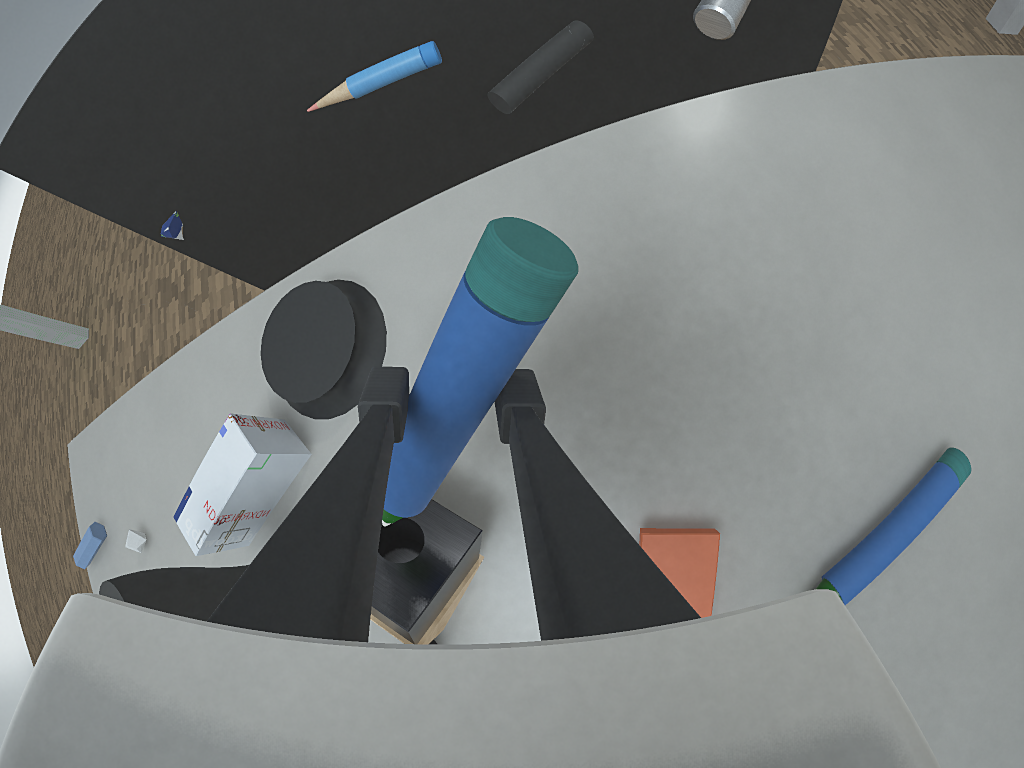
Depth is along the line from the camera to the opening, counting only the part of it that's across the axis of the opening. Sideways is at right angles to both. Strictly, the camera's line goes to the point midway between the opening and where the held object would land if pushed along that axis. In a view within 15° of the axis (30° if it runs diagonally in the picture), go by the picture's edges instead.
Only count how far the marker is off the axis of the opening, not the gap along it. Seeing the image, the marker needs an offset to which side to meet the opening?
The right
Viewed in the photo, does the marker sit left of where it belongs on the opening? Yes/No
Yes
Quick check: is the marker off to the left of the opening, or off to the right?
It's off to the left.
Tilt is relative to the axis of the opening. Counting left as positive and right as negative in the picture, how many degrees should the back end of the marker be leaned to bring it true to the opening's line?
18°
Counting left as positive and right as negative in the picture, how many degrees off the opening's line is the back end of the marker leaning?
-18°
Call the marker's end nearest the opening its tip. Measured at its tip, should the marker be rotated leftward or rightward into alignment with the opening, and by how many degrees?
Rightward, 18°
